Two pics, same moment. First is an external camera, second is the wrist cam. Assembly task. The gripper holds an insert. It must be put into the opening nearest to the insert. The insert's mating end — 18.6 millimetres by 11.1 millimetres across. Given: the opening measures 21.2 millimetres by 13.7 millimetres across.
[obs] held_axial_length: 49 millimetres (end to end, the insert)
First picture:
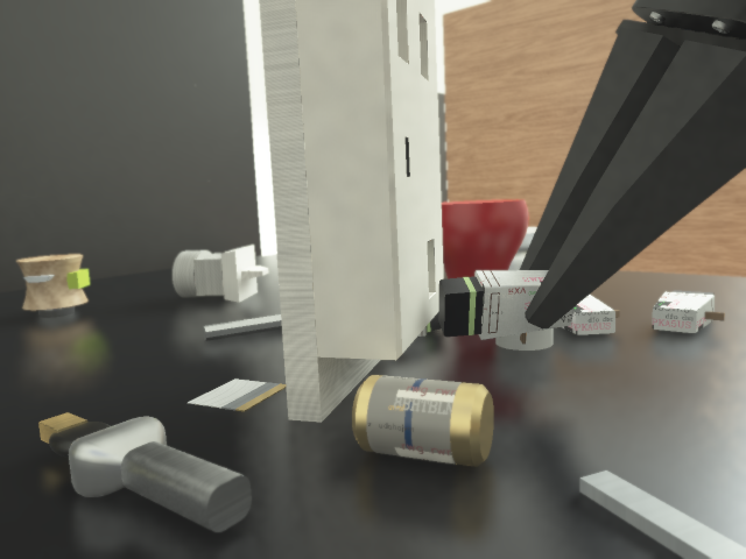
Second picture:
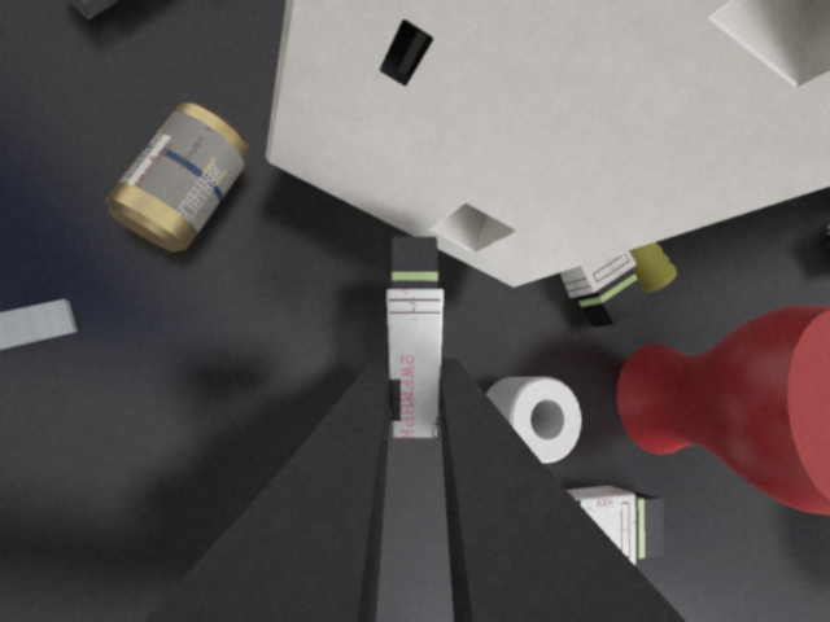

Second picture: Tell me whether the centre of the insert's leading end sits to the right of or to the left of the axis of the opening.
Left

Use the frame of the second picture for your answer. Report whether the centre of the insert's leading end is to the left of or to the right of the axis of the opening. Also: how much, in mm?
Left, 11.8 mm

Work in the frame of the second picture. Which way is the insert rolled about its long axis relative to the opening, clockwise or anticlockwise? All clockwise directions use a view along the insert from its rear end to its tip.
Anticlockwise

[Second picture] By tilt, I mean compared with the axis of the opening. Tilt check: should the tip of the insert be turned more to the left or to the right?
right

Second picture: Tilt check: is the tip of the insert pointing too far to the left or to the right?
left

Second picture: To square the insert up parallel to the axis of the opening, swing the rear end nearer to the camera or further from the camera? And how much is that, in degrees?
Nearer, 4.8°

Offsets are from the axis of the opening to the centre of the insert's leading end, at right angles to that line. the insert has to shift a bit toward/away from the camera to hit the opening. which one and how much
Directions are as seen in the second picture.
toward, 11.2 mm
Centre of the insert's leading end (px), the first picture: (441, 308)
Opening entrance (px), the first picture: (431, 268)
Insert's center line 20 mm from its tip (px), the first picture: (494, 303)
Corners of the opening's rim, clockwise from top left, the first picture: (427, 242), (434, 239), (435, 292), (429, 298)
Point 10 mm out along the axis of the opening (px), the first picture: (457, 267)
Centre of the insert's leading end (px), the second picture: (415, 246)
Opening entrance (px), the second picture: (470, 230)
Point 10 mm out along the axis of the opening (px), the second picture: (457, 265)
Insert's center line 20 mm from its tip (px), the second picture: (415, 320)
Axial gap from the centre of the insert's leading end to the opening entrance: 4.9 mm
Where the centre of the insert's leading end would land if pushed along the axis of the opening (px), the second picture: (421, 230)
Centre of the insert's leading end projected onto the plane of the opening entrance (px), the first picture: (428, 308)

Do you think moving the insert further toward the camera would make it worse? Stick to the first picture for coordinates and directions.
Yes

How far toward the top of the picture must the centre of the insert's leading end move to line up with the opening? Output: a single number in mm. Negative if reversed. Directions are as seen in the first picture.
15.2
